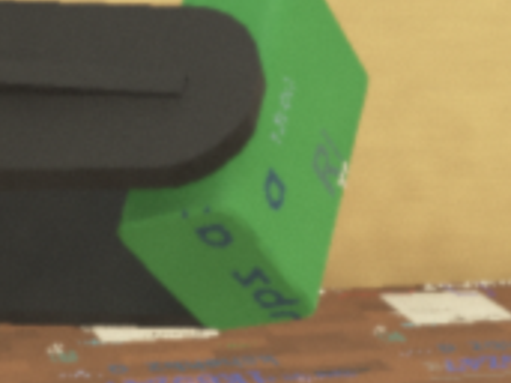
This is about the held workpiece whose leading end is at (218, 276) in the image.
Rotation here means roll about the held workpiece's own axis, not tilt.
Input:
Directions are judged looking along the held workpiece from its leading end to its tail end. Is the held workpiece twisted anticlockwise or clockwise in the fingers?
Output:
anticlockwise

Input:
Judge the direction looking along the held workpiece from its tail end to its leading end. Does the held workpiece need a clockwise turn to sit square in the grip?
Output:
no

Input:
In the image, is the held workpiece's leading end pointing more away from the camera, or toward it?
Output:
toward
